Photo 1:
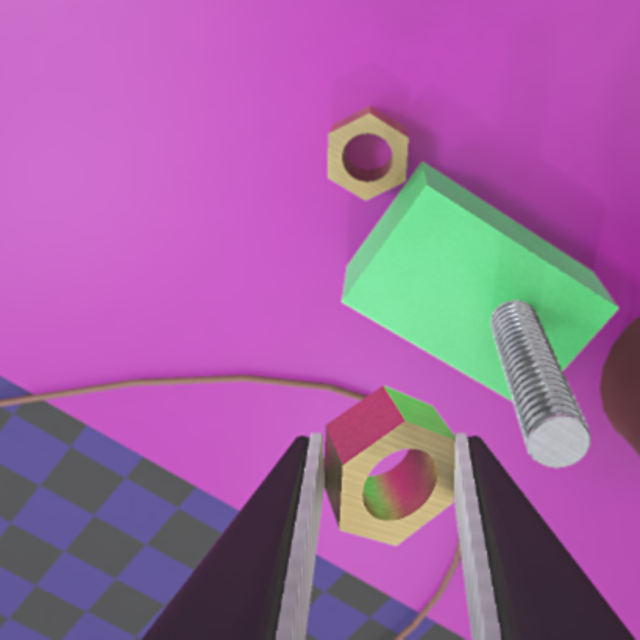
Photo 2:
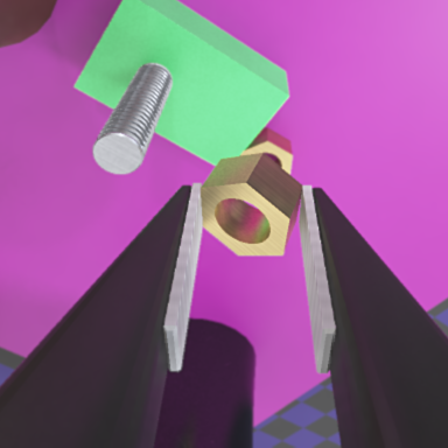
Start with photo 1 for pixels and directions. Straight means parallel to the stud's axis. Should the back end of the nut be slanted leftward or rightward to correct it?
It should be slanted leftward.
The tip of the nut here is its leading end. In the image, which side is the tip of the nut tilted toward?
Left
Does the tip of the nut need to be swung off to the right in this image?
Yes.
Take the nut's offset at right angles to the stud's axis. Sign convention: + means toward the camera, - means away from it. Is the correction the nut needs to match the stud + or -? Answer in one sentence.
The correction is -.
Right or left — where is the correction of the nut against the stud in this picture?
Right
